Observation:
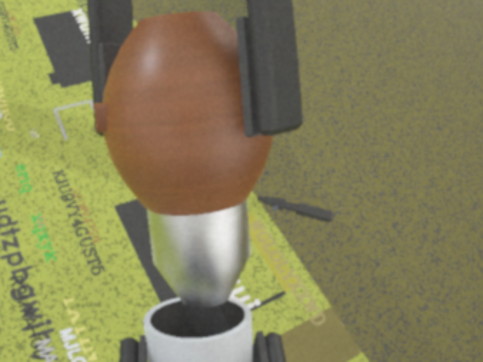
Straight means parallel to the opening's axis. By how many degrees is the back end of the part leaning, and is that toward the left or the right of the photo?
2°, toward the left.
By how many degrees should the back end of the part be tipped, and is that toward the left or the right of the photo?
2°, toward the right.
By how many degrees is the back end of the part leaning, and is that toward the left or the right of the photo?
2°, toward the left.
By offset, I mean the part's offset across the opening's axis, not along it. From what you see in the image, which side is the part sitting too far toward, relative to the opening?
The right
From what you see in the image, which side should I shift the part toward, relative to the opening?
The left
